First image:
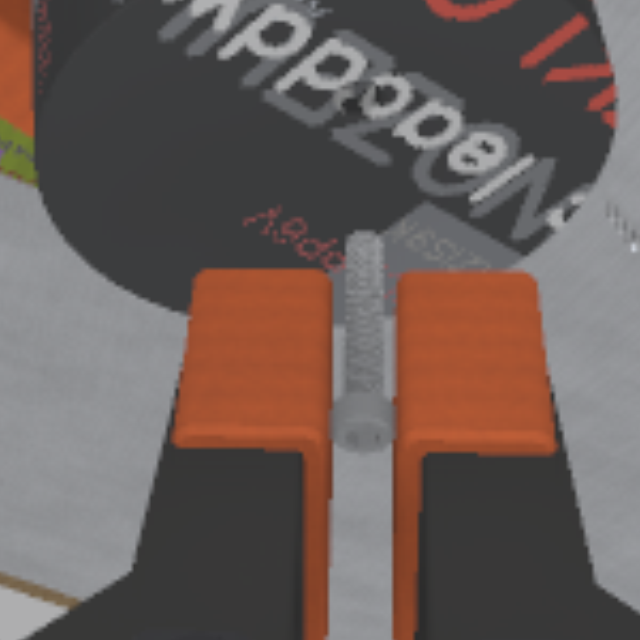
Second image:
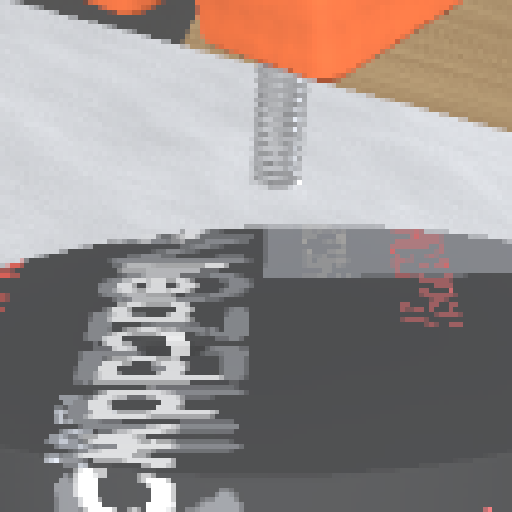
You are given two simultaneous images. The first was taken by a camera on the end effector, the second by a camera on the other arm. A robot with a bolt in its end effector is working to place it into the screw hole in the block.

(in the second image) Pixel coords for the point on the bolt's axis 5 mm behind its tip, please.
(281, 94)
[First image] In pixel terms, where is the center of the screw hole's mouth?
(357, 101)
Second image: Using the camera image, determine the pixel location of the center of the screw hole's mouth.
(172, 345)
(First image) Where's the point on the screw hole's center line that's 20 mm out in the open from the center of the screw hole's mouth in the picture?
(389, 305)
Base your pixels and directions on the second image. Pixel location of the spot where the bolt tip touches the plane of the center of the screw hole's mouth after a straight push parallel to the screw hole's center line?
(275, 315)
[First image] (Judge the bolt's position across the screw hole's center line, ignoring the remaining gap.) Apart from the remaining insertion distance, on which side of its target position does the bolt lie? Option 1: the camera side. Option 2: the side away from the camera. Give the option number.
2
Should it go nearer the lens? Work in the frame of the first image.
Yes
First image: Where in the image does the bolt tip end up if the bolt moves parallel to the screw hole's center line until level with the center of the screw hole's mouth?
(353, 168)
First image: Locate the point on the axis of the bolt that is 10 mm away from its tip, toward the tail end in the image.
(363, 345)
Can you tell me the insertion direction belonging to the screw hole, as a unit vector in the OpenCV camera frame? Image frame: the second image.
[0.05, 0.89, 0.45]
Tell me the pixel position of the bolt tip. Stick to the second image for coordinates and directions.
(274, 181)
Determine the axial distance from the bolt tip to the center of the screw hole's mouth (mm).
7.8 mm
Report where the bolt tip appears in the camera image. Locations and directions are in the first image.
(364, 242)
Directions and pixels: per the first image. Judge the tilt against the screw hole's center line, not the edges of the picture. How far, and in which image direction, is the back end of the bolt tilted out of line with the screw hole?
7° to the left
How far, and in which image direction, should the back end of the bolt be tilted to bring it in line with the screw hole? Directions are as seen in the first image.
7° to the right
